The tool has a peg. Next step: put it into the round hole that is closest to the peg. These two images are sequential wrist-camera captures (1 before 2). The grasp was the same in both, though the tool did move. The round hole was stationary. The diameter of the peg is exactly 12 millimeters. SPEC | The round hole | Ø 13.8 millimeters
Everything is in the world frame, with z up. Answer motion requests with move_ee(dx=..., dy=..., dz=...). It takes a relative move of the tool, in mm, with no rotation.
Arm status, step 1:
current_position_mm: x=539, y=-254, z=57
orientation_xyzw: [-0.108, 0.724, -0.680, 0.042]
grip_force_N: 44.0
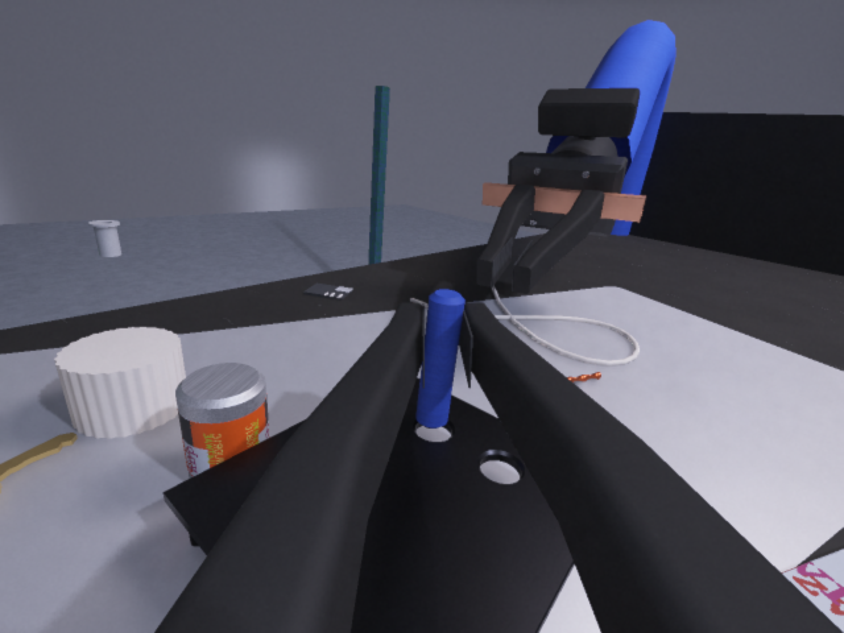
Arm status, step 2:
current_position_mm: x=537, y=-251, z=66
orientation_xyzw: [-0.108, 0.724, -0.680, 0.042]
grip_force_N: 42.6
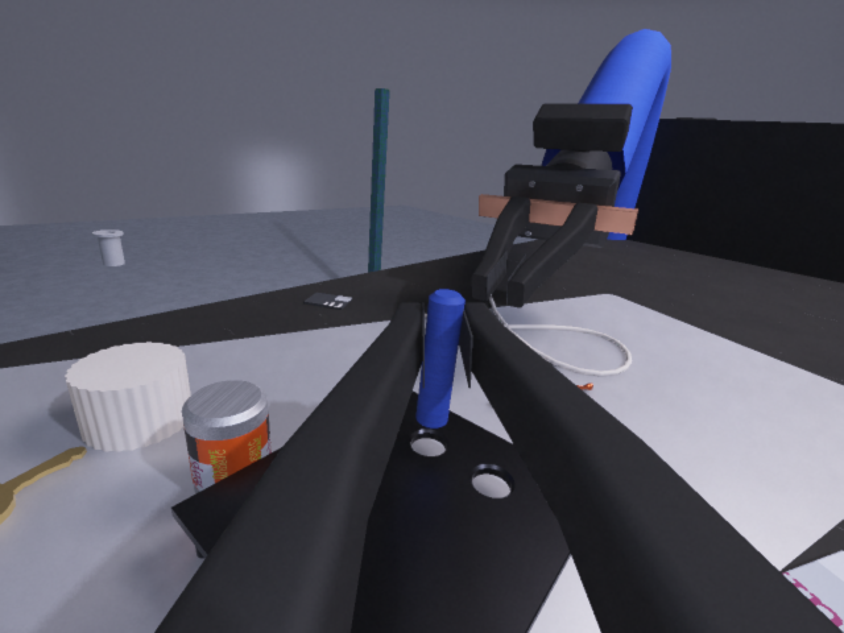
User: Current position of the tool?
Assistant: x=537, y=-251, z=66
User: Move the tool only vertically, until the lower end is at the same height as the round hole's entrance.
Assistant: move_ee(dx=0, dy=0, dz=-10)
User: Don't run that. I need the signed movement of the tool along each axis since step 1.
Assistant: x=-2, y=3, z=9
